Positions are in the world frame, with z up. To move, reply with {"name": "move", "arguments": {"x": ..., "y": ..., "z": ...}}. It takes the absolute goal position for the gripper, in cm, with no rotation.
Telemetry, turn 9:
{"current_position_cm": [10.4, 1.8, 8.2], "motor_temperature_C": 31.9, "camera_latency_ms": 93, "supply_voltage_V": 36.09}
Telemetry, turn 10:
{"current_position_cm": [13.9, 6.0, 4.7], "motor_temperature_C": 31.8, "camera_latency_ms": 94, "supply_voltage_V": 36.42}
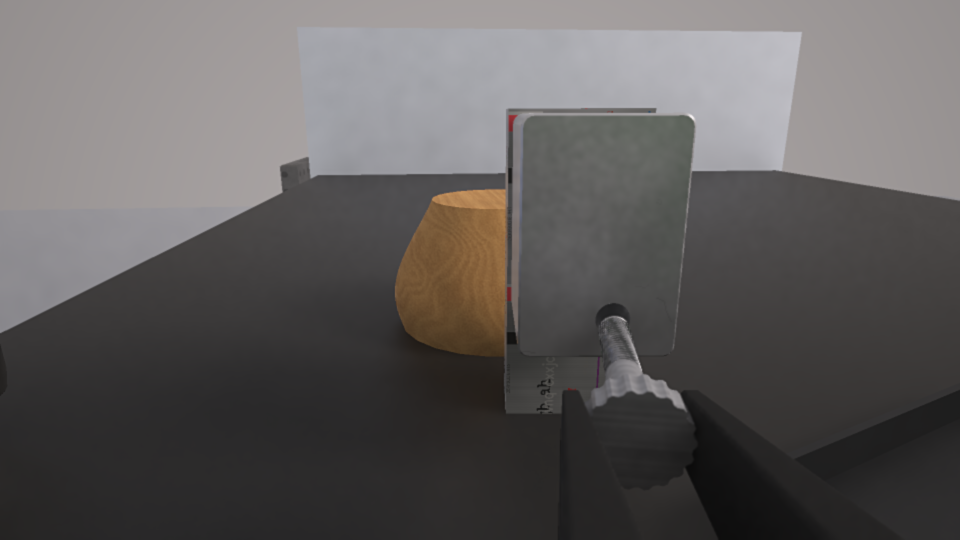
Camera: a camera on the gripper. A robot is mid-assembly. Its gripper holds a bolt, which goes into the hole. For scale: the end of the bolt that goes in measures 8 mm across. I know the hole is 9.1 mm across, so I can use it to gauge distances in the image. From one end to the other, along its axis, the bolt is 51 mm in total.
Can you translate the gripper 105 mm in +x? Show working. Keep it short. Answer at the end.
Now at [13.9, 6.0, 4.7]
Move by [10.5, 0.0, 0.0]
x: 13.9 + 10.5 = 24.4
y: 6.0 + 0.0 = 6.0
z: 4.7 + 0.0 = 4.7
Answer: {"name": "move", "arguments": {"x": 24.4, "y": 6.0, "z": 4.7}}

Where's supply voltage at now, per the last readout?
36.42 V

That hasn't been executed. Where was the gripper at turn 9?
[10.4, 1.8, 8.2]
